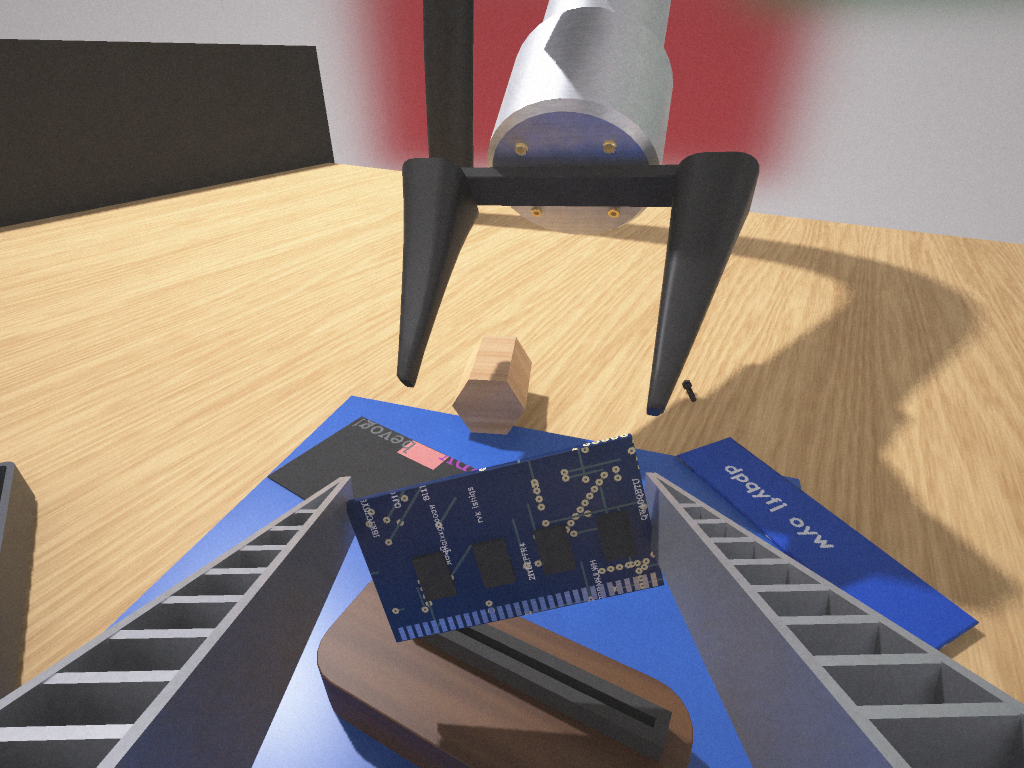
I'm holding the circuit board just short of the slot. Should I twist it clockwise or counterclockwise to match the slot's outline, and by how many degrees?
Clockwise, 28.5 degrees.

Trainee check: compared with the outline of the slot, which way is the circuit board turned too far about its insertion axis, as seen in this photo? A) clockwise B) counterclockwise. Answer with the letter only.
B

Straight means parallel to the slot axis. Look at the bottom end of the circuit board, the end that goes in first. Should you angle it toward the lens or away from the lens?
away

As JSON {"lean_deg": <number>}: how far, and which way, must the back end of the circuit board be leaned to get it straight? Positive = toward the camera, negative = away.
{"lean_deg": 15.6}

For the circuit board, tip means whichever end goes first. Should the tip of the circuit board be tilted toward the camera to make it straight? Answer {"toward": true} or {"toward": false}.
{"toward": false}

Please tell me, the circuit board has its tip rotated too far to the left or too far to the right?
Too far to the right.

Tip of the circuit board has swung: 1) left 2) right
2

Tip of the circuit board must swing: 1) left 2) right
1
